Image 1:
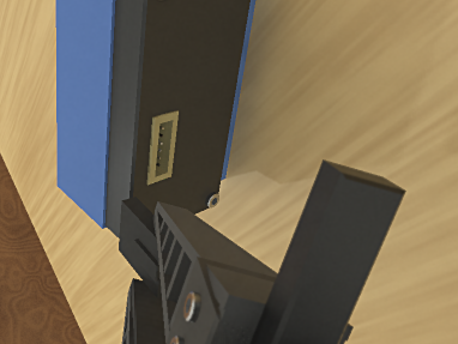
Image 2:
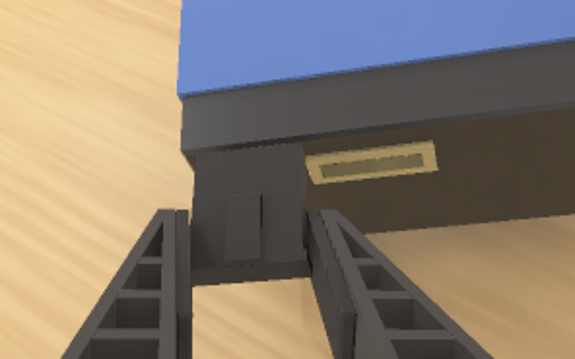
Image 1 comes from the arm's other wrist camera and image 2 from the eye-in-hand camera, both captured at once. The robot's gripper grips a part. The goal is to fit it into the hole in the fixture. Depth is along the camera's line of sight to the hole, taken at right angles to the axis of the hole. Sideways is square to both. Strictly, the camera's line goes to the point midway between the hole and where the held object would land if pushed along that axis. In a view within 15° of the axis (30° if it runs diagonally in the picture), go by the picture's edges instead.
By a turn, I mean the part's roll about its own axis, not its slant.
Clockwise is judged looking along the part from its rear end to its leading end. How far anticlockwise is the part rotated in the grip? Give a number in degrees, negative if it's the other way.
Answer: 18.2
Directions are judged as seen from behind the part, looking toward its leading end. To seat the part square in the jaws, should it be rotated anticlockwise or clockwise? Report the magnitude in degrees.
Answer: 18.2 degrees clockwise
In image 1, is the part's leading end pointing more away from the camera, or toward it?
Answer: away
